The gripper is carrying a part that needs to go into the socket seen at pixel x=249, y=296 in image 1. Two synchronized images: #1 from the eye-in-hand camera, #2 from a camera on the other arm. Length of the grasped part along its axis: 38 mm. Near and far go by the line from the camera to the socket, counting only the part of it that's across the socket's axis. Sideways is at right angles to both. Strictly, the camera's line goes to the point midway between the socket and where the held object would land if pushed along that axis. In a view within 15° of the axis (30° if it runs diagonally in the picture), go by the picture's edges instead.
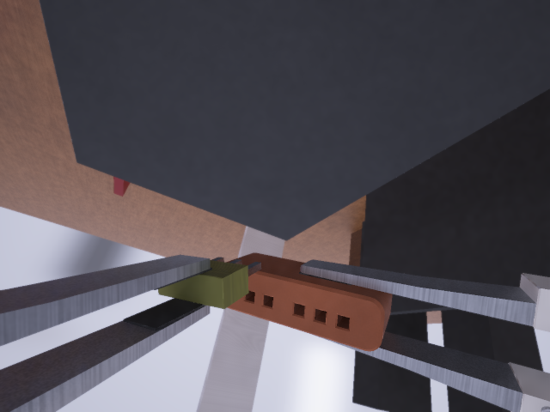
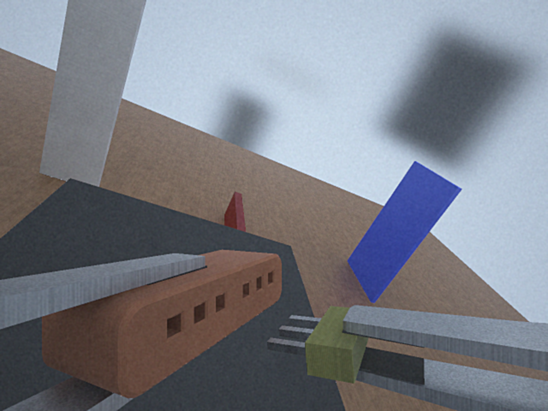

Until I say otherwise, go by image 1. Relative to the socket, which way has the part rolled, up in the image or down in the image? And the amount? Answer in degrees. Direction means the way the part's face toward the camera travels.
up, 4°

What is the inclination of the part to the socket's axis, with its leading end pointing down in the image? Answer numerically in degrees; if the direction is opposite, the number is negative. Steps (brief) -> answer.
Leading end at [239, 262]
30 mm back along its center line: [201, 280]
If it were straight, that would be at [201, 276]
The difference has a component of 3.4 px down in the image
At about 2.22 px/mm, that's 3.4 / 2.22 = 1.5 mm
Its back end leans asin(1.5 / 30) = 3° that way, so its leading end points up in the image
Answer: -3

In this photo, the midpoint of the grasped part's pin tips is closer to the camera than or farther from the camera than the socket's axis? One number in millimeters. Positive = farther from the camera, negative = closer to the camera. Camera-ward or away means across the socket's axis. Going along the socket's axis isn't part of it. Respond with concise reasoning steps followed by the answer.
Image 1: leading end at [239, 262], socket at [249, 296]
Image 2: leading end at [280, 330], socket at [260, 283]
Let g be the gap along the axis, d the offset away from image 1's camera, and s the offset downward in image 1
s ≈ -19.1 mm
In image 1 it looks -3.4 mm out along the axis: 0.6 g + 0.79 d + 0.07 s = -3.4
In image 2 it looks 12.9 mm out along the axis: 0.88 g + 0.3 d - 0.36 s = 12.9
Solving: g = 10.4 mm, d = -10.5 mm
Answer: -10.5
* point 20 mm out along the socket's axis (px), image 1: [228, 308]
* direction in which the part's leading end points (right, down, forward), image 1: [0.44, -0.10, 0.89]
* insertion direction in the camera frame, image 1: [0.43, -0.03, 0.90]
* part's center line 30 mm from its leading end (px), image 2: [342, 339]
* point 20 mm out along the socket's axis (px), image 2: [298, 288]
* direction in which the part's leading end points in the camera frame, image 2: [-0.91, 0.06, 0.42]
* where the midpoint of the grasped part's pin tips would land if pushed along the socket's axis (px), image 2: [261, 327]
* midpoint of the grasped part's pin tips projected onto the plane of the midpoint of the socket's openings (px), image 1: [249, 258]

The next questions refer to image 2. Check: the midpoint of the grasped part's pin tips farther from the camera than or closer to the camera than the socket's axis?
farther
